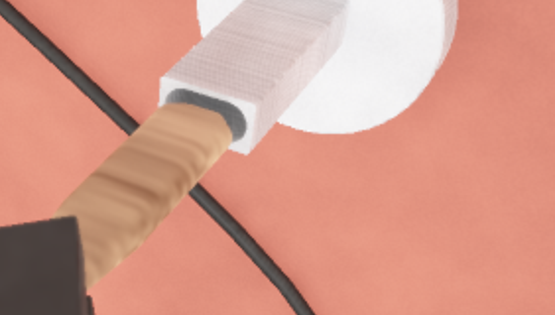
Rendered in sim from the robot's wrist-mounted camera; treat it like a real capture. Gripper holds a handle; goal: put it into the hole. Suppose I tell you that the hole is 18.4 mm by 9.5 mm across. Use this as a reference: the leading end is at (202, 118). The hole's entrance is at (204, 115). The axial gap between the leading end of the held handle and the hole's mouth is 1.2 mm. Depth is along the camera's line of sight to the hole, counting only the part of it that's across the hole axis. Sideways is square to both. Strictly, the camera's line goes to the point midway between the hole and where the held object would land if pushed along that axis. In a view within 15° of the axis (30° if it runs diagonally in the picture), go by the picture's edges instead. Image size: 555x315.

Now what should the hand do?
It's lined up and straight, so slide it straight in.
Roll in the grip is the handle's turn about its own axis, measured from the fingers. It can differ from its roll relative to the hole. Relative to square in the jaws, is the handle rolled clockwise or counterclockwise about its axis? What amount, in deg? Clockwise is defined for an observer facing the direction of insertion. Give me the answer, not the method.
Clockwise, 12°
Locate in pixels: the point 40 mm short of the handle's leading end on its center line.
(102, 222)
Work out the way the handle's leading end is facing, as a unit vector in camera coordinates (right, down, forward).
[0.54, -0.55, 0.63]
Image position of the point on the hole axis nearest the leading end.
(202, 118)
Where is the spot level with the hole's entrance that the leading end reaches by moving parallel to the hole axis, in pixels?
(204, 115)
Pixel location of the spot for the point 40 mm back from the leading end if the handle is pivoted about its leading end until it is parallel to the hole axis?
(102, 222)
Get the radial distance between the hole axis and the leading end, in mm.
0.0 mm
